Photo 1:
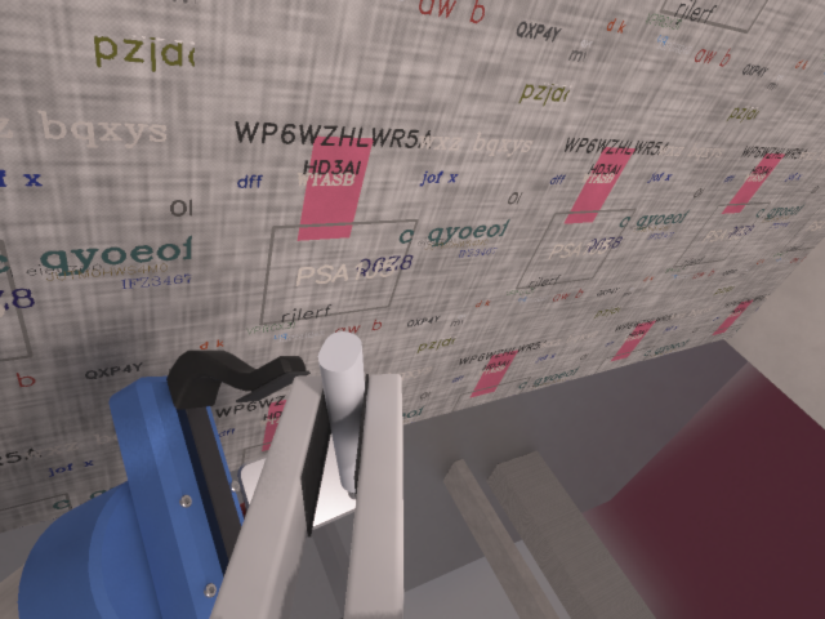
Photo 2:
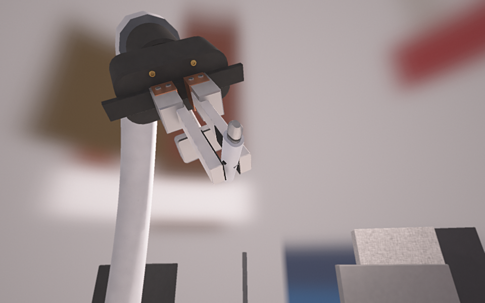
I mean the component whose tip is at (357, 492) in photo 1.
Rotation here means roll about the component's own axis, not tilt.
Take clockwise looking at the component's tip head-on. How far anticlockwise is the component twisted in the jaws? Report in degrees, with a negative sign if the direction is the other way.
20
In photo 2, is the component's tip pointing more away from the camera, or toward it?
toward
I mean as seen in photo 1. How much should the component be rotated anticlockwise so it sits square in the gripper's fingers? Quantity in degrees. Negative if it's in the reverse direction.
20
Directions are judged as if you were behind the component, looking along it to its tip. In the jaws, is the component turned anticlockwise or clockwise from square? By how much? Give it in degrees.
clockwise, 20°
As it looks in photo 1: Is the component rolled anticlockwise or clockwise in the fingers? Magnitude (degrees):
clockwise, 20°
